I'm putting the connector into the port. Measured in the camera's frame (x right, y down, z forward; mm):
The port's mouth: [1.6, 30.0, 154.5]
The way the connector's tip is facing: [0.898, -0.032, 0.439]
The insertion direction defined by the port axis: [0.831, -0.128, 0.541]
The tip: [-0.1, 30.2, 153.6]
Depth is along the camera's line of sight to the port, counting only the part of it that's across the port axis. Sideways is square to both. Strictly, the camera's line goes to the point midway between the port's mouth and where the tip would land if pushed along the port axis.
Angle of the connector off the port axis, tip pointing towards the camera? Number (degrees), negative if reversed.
5
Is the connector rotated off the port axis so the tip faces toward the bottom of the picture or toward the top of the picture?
down
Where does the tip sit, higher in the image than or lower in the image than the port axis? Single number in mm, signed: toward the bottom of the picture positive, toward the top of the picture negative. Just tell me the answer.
-0.1
